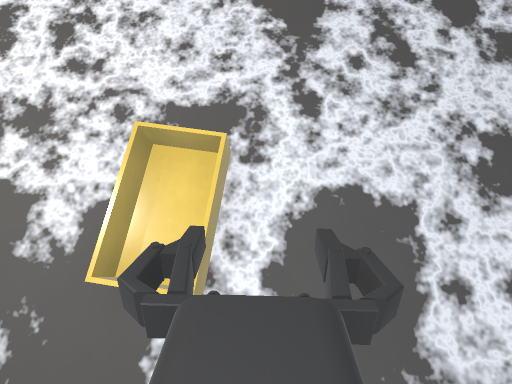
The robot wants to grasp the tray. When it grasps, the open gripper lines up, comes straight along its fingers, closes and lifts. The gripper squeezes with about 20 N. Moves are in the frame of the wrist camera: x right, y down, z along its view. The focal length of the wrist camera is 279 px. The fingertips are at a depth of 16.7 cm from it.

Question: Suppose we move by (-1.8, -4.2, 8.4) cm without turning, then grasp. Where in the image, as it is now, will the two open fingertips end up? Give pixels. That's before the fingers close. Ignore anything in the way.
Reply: (201, 175) and (275, 176)

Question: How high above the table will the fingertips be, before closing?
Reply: 3.0 cm

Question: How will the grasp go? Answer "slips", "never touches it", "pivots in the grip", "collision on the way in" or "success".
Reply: success

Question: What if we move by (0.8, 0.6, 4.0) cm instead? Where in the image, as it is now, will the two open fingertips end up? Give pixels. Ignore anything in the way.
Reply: (226, 236) and (315, 239)

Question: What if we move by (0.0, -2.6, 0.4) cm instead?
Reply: (206, 194) and (314, 196)

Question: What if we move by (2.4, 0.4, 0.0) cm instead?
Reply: (245, 244) and (356, 246)

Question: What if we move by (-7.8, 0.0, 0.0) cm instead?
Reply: (75, 237) and (184, 239)

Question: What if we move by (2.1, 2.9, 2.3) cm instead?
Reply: (242, 273) and (339, 276)

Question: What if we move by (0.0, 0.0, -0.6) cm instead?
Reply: (203, 238) and (317, 241)

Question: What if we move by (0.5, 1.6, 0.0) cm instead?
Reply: (213, 263) and (324, 266)

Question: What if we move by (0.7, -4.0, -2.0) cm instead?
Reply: (212, 167) and (337, 169)
